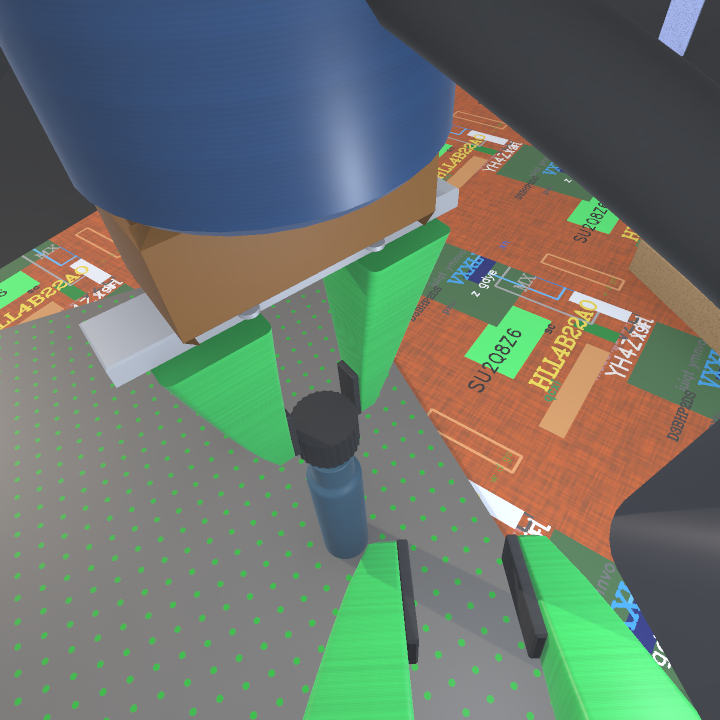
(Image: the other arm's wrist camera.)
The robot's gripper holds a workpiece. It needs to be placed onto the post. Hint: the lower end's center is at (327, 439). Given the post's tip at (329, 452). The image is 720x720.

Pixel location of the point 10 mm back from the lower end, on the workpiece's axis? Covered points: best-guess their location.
(324, 423)
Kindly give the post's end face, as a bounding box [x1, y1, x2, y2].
[307, 432, 352, 472]
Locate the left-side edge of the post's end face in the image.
(307, 456)
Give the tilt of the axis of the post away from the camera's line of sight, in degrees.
31
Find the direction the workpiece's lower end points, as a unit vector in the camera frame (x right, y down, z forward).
[0.05, 0.64, 0.77]
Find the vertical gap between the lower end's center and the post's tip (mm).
8.7
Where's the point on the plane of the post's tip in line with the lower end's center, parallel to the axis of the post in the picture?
(330, 451)
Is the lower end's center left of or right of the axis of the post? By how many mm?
0.0 mm
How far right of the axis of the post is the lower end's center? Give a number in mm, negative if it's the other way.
0.0
